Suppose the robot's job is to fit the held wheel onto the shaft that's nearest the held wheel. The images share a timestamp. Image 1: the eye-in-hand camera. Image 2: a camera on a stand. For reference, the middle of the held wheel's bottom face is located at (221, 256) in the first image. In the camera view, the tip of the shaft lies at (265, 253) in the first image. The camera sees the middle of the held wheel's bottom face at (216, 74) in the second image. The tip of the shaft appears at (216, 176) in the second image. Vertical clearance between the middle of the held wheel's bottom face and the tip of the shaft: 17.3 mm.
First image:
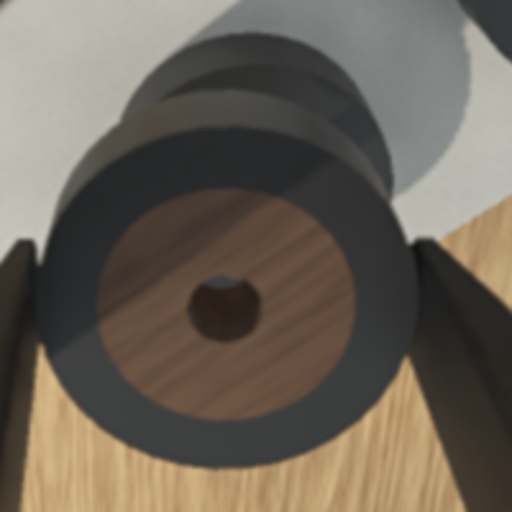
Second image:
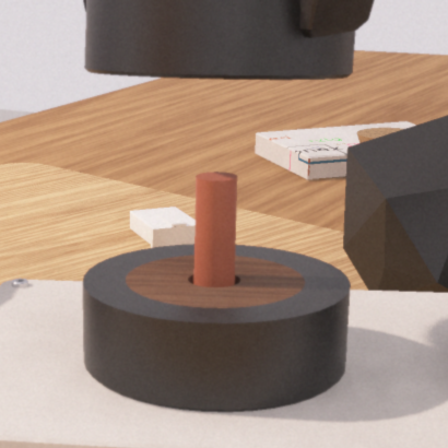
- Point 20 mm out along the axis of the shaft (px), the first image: (280, 319)
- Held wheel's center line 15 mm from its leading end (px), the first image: (224, 301)
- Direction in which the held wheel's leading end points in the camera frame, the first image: [0.03, -0.38, 0.92]
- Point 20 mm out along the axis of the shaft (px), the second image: (218, 70)
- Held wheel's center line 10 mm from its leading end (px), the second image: (218, 21)
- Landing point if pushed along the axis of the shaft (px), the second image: (214, 161)
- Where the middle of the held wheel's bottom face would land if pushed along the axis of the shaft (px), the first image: (213, 202)
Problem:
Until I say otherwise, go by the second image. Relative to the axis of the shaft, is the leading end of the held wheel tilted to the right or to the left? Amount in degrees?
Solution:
Left, 1.8 deg
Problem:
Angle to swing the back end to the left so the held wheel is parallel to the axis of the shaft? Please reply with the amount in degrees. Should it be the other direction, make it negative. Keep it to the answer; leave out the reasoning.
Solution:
+1.8
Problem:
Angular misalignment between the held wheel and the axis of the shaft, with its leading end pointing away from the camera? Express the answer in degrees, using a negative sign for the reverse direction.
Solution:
-6.4
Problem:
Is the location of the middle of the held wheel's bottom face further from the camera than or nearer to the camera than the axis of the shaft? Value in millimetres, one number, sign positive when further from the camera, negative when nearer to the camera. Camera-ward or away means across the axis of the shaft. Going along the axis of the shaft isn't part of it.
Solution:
+13
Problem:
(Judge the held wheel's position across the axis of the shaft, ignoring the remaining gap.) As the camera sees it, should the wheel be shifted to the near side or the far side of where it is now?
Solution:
the near side
